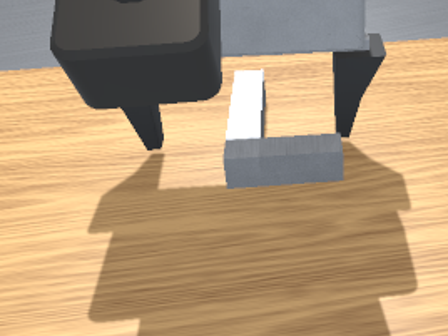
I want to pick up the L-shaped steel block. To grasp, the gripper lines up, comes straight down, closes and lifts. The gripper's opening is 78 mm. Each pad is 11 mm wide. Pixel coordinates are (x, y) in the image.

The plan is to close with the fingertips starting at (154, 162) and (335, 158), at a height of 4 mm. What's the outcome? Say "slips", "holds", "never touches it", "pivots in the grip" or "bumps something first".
bumps something first
